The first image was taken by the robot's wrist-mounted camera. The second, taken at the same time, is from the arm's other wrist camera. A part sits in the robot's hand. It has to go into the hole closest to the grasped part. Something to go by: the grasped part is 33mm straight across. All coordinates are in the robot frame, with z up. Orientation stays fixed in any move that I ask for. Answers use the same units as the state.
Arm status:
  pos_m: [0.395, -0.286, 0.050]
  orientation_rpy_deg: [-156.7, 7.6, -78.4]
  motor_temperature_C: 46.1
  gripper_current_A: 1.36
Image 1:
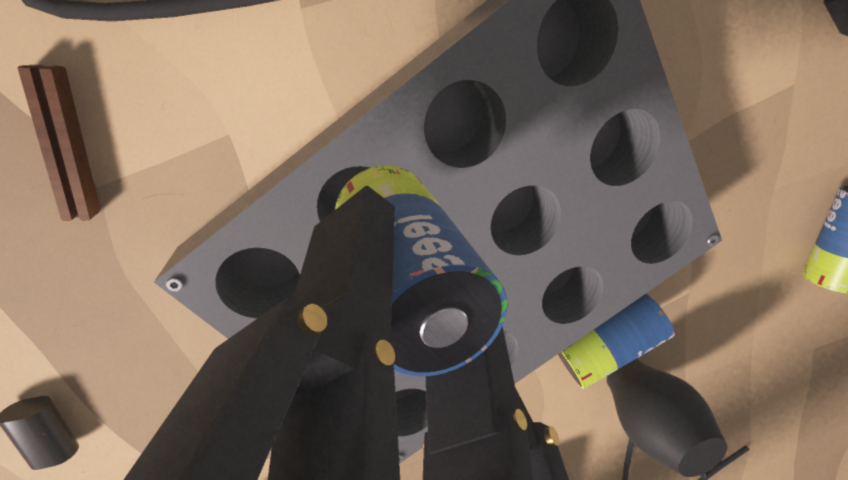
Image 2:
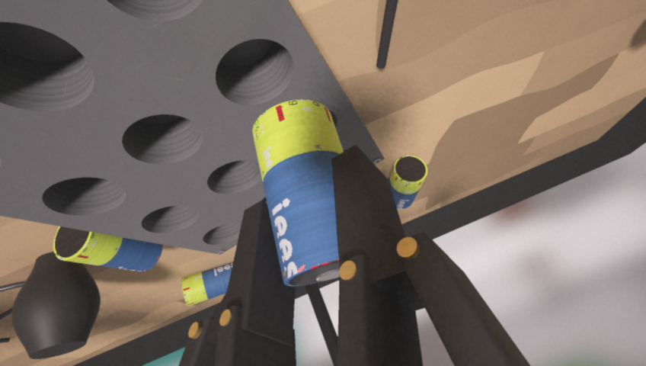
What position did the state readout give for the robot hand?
[0.395, -0.286, 0.050]
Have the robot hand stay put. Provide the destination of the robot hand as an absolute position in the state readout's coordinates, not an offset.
[0.395, -0.286, 0.050]
